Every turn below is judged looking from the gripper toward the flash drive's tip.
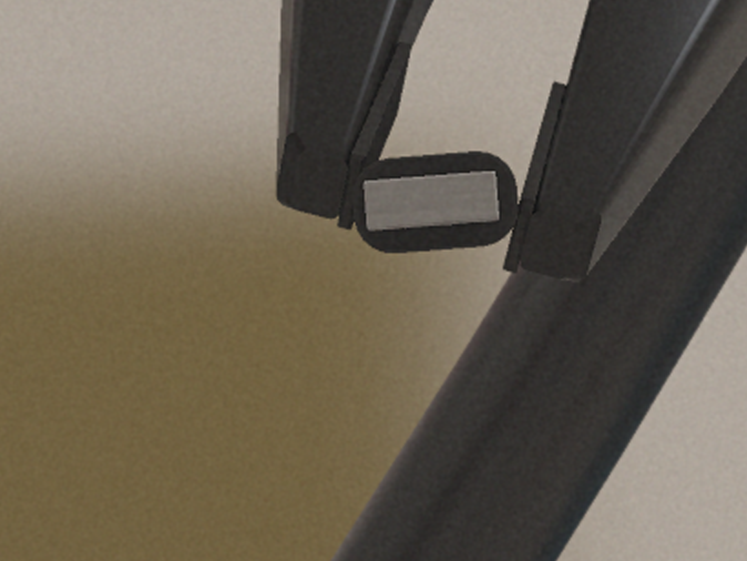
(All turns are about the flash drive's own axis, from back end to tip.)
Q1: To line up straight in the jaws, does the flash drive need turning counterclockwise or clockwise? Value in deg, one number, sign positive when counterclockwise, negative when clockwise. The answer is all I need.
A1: +19
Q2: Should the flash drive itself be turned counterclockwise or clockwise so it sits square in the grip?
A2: counterclockwise
